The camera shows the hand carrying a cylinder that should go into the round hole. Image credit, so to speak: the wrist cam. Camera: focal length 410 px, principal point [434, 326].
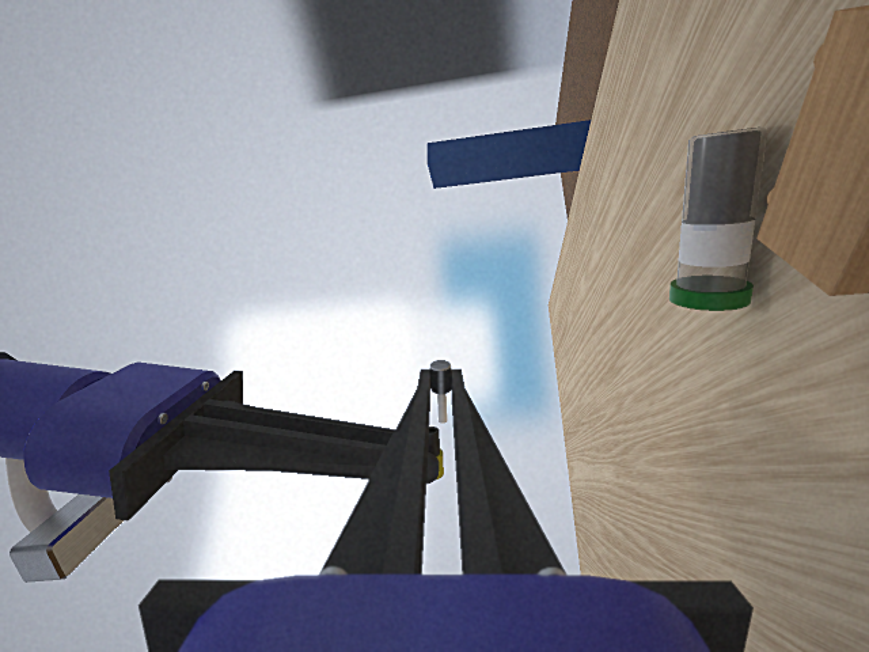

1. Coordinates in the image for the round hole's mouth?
[431, 430]
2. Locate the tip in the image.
[442, 421]
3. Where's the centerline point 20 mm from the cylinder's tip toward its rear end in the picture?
[441, 385]
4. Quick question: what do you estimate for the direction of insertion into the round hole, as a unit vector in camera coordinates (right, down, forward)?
[0.04, 0.95, 0.30]
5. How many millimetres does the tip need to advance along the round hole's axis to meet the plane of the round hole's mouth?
7.9 mm
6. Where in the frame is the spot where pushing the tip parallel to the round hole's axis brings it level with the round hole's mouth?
[443, 435]
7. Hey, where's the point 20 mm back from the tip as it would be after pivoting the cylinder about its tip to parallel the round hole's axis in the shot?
[441, 382]
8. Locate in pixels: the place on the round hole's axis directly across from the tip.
[430, 415]
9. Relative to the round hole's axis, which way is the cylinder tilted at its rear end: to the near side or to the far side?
Near side
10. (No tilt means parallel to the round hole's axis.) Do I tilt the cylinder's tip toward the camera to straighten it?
Yes.
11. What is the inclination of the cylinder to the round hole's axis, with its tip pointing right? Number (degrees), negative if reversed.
+0.5
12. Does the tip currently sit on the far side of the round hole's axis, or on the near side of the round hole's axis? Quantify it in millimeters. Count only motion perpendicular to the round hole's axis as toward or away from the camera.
5.5 mm to the near side
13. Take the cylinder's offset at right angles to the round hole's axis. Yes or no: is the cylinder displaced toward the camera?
Yes
